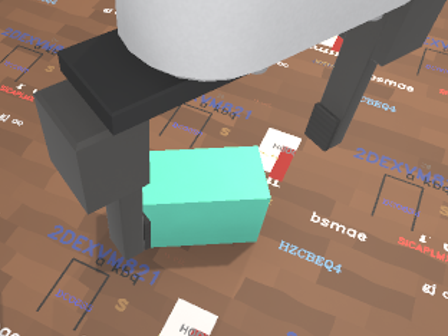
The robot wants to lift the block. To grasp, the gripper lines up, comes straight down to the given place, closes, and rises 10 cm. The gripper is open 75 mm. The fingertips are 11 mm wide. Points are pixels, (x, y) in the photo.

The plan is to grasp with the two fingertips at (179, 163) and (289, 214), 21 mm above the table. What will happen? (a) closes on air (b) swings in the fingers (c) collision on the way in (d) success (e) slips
e
